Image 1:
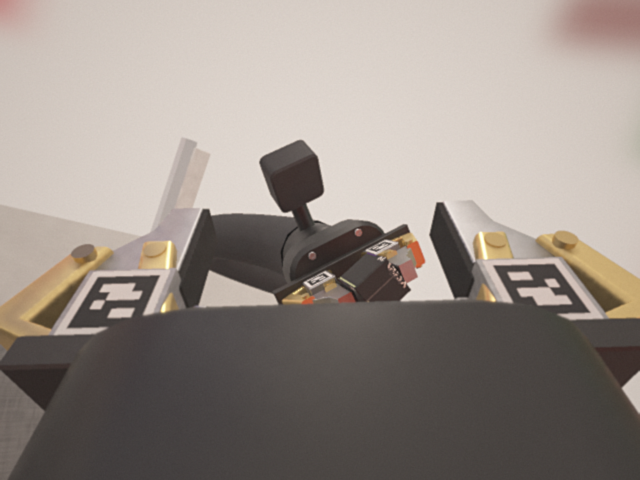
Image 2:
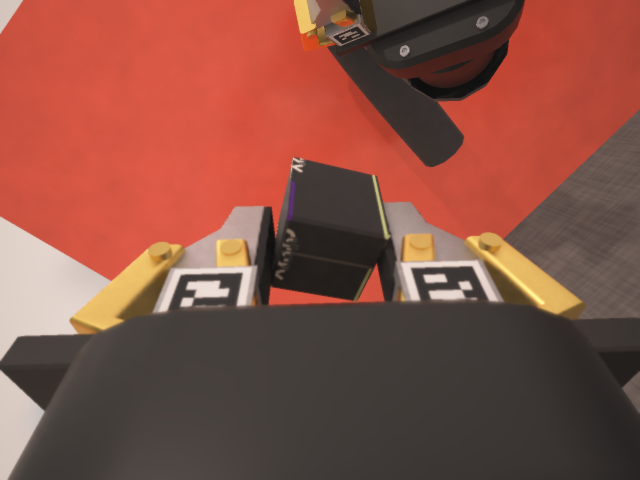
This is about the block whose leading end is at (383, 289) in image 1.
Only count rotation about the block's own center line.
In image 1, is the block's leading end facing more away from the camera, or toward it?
Toward
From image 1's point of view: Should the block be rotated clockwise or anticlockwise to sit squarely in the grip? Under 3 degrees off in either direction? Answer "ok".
Clockwise
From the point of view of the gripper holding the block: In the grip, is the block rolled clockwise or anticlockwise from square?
Clockwise
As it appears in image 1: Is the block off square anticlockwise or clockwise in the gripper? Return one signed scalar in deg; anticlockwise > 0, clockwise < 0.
+16
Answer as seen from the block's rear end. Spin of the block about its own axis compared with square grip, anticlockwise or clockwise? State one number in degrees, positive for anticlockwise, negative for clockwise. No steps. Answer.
-16
